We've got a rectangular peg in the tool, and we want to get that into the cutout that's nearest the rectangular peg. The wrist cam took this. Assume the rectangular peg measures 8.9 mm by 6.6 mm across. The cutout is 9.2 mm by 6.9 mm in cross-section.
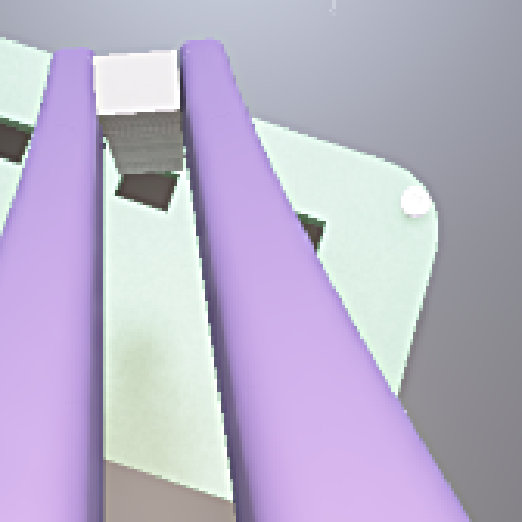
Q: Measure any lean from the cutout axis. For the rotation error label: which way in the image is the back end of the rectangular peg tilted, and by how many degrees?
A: Left, 2°
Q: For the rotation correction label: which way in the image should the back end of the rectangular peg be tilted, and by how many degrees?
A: Right, 2°
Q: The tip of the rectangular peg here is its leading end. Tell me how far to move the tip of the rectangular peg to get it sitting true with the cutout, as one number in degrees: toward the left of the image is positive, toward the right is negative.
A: 2°
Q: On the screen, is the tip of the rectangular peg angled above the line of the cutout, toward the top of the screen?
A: Yes
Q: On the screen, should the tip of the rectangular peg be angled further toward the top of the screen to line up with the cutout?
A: No
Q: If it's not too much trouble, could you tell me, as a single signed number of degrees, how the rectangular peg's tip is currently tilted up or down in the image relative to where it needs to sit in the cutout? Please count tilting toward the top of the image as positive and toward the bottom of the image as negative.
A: +4°
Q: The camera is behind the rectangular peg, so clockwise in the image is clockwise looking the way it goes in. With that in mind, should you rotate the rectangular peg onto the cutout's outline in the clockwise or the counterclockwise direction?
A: Rotate it in the clockwise direction.
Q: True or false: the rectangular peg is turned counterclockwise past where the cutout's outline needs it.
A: True
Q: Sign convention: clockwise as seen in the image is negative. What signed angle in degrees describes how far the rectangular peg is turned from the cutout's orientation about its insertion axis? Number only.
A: 23
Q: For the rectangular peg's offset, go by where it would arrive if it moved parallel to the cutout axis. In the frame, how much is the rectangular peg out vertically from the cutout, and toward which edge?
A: 4.1 mm, toward the bottom edge
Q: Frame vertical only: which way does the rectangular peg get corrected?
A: Toward the top
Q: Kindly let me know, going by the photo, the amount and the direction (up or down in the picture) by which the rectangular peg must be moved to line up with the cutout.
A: Up, 4.1 mm
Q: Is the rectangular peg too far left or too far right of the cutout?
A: right
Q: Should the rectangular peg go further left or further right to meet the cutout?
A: left
